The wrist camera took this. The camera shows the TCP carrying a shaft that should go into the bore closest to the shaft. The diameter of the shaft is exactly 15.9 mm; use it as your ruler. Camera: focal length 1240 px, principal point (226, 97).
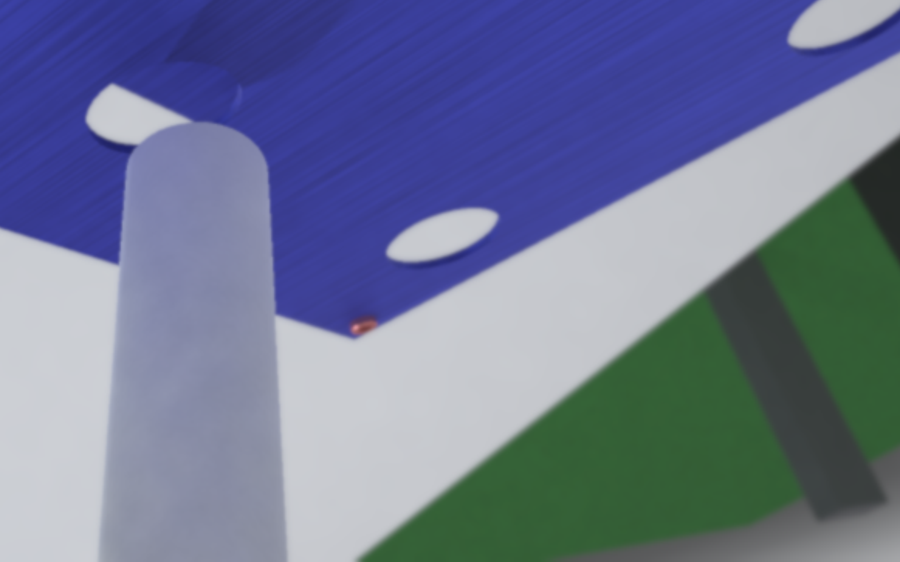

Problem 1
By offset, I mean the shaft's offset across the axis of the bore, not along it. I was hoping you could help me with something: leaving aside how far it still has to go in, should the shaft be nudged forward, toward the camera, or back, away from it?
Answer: back
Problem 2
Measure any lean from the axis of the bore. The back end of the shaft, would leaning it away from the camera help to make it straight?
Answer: Yes
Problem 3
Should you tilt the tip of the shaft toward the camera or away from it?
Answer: toward
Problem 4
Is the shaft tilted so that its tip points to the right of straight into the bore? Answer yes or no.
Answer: yes
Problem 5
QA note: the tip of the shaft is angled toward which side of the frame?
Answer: Right
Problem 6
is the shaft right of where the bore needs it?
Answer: yes
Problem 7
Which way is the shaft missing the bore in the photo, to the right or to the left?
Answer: It's missing it to the right.
